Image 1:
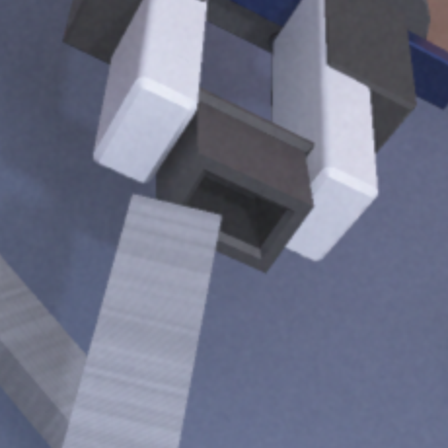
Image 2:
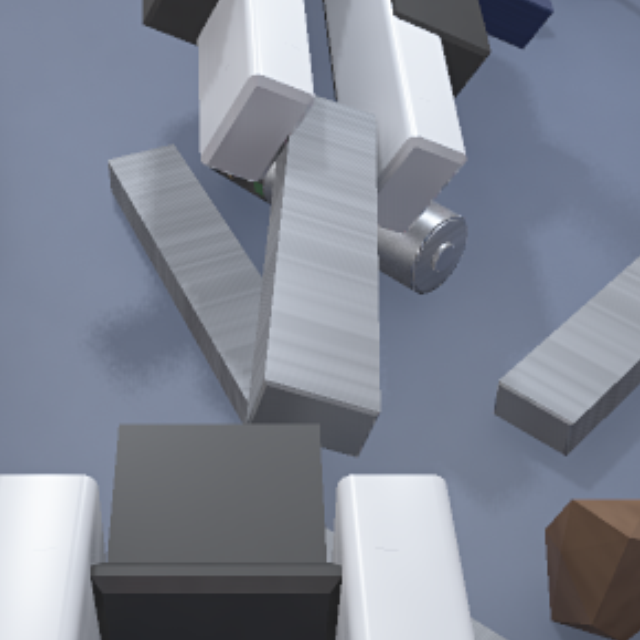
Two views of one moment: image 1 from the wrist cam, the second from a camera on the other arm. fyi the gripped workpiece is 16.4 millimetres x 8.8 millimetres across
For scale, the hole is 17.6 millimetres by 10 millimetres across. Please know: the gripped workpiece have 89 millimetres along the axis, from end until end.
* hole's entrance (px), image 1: [233, 215]
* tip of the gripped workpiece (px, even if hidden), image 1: [172, 221]
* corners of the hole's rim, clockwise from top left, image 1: [206, 176], [287, 213], [259, 252], [180, 217]
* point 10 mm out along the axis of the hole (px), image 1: [235, 245]
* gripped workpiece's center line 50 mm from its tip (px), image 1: [124, 428]
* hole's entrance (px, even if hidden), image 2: [220, 467]
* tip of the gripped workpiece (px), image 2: [312, 421]
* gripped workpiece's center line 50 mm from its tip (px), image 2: [322, 227]
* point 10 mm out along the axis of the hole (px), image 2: [221, 409]
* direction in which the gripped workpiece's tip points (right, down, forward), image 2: [-0.08, 0.62, -0.78]
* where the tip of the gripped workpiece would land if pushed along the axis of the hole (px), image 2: [314, 474]
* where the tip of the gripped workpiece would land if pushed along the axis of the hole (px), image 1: [172, 195]
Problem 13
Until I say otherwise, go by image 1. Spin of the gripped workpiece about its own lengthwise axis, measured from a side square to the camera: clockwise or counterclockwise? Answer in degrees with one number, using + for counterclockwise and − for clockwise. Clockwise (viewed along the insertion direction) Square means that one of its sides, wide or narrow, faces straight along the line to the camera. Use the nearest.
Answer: -1
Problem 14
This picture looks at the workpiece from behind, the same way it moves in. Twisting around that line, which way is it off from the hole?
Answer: Counterclockwise.
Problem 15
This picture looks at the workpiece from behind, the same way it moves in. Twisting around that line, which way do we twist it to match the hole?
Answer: Clockwise.
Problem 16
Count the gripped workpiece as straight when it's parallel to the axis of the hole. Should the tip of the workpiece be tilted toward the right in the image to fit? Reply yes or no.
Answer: no
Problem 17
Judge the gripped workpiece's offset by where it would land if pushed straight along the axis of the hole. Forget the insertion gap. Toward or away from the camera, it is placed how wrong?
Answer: Too much toward the camera
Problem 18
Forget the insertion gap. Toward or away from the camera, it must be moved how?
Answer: Away from the camera
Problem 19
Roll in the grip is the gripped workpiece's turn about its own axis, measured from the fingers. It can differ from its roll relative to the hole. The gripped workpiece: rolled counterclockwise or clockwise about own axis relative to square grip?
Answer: clockwise
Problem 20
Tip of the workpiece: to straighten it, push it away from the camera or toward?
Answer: Away
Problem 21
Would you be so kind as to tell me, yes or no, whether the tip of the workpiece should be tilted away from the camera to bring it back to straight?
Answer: Yes
